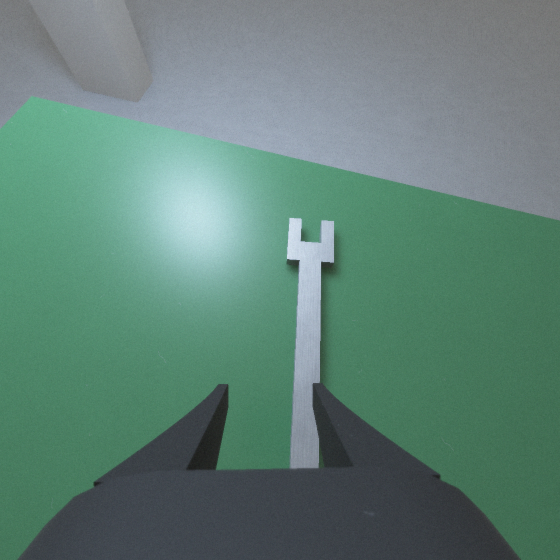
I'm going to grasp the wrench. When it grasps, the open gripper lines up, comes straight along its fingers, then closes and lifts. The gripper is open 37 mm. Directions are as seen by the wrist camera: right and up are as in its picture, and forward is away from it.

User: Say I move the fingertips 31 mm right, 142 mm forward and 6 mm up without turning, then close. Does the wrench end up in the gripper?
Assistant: Yes

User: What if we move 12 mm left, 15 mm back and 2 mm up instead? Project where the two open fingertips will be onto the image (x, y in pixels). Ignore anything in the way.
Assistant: [189, 404] and [285, 403]

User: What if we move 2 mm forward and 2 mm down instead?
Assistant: [229, 397] and [311, 396]
